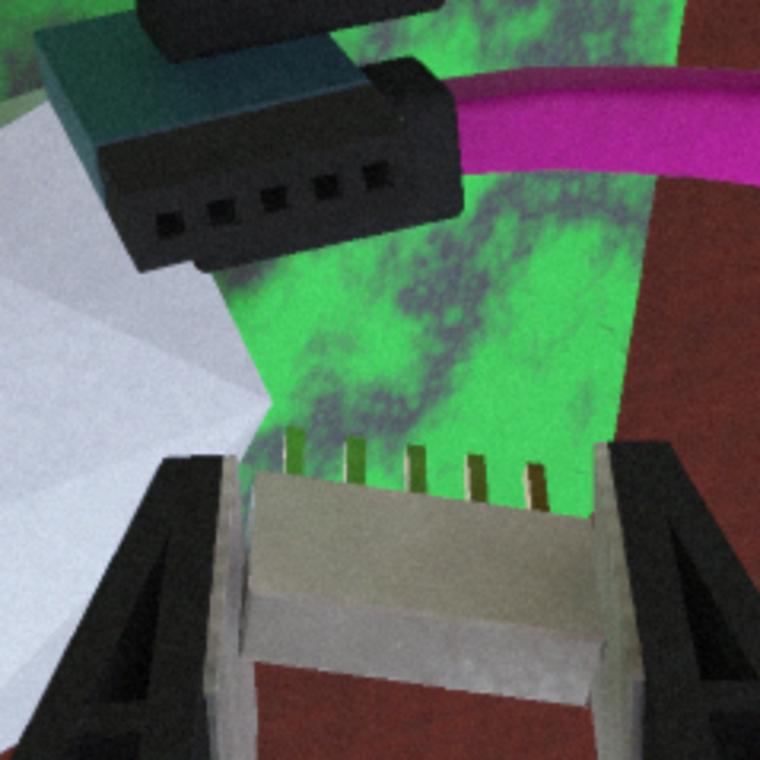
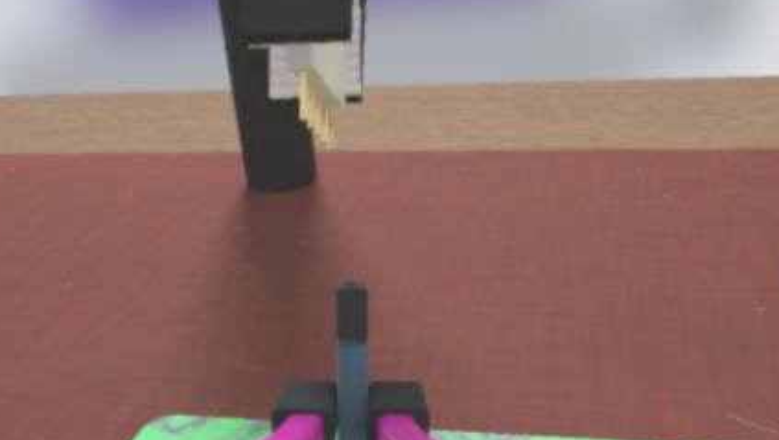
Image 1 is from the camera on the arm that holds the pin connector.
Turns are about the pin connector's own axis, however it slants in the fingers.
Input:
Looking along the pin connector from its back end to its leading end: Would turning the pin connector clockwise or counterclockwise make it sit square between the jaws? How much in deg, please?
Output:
Counterclockwise, 12 deg
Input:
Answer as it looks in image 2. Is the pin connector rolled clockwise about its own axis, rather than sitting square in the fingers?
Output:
No
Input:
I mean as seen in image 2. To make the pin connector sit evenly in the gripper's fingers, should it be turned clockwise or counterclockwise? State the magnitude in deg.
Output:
Clockwise, 12 deg
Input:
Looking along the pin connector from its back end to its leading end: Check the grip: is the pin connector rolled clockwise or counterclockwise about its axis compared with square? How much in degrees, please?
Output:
Clockwise, 12 deg
